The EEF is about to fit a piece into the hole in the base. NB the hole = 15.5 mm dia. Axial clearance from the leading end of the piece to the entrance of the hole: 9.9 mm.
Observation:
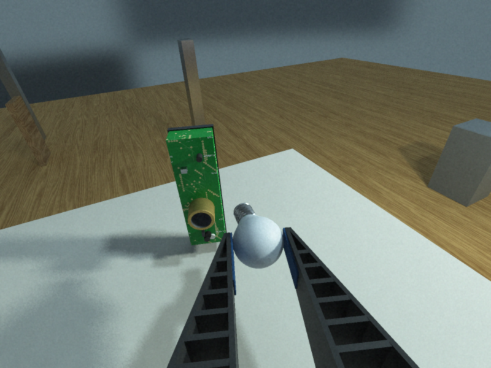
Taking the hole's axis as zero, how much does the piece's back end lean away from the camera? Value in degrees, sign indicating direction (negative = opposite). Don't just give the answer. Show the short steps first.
Leading end at (242, 210)
30 mm back along its center line: (256, 239)
If it were straight, that would be at (247, 241)
The difference has a component of 0.7 px toward the camera
At about 1.16 px/mm, that's 0.7 / 1.16 = 0.6 mm
Its back end leans asin(0.6 / 30) = 1° that way, so its leading end points away from the camera
Final answer: -1
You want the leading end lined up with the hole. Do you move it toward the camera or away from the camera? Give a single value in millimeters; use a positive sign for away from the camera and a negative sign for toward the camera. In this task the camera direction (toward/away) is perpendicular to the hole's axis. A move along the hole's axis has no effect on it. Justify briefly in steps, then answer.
Leading end at (242, 210), hole at (201, 220)
Gap along the axis ≈ 9.9 mm
Pushed straight in, it lands at (240, 201)
Its miss has a component of 15.9 px toward the camera
Scale that way ≈ 1.03 px/mm
Offset = 15.9 / 1.03 = 15.4 mm
Final answer: 15.4
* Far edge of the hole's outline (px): (202, 227)
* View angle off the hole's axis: 42°
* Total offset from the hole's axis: 34.0 mm
